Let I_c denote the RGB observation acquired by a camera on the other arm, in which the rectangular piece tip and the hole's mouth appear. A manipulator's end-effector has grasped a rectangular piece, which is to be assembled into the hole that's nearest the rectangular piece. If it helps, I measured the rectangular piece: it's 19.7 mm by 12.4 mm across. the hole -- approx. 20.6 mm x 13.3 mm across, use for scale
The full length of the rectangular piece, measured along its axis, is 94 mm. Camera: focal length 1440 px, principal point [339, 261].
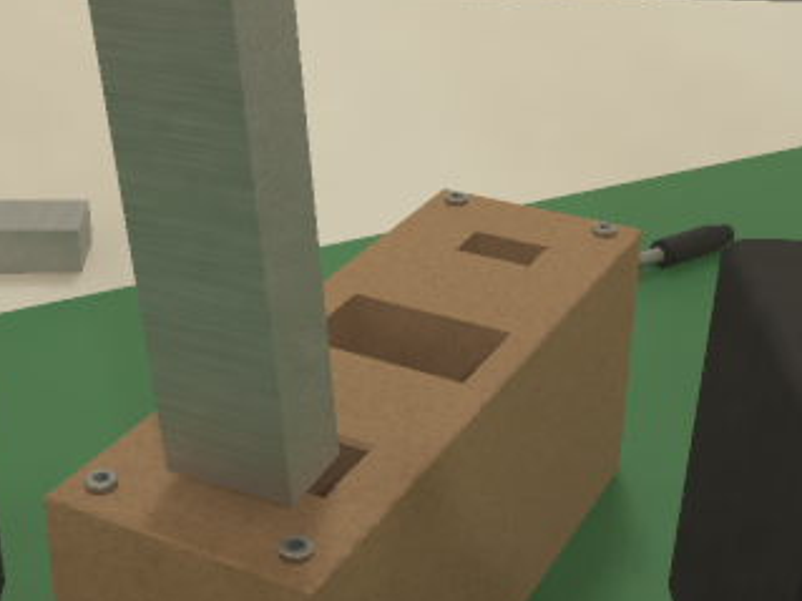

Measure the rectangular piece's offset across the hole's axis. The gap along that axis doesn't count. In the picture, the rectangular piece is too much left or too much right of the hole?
Too much left
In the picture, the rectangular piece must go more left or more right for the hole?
More right
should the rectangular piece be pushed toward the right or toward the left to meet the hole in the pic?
toward the right
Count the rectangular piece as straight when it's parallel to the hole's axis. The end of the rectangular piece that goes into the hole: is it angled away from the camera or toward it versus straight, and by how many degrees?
Away from the camera, 3°
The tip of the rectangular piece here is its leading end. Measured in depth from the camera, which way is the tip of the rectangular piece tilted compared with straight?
Away from the camera
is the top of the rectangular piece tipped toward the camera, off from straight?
yes
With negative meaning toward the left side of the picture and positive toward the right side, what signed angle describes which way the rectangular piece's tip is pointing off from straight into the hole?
+5°
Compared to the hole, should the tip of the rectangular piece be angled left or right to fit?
Left.
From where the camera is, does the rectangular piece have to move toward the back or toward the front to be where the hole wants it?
back
